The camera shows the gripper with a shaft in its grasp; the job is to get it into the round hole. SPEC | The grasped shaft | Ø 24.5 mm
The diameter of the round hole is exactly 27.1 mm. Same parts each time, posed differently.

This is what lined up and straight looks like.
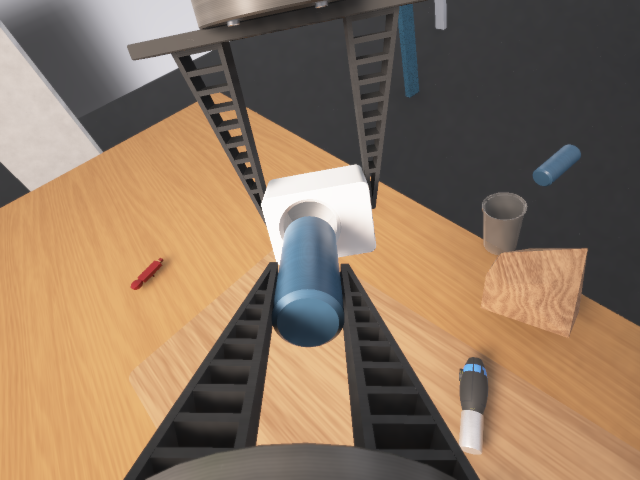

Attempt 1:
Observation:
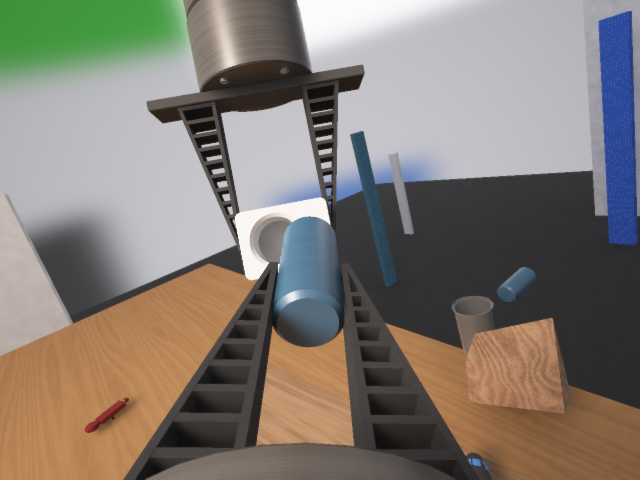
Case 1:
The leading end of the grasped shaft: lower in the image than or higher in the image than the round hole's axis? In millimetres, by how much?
Lower, 0.5 mm

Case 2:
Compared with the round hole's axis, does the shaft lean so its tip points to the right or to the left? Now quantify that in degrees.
Right, 1.6°

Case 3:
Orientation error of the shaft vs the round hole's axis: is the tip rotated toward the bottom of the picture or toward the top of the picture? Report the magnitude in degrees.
Up, 29.7°

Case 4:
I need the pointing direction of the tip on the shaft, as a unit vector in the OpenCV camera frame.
[-0.01, -0.46, 0.89]

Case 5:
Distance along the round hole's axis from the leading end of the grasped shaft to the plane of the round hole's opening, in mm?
Can't tell exactly when looking along the axis: about 23 to 45 mm. A look from the side would settle it.
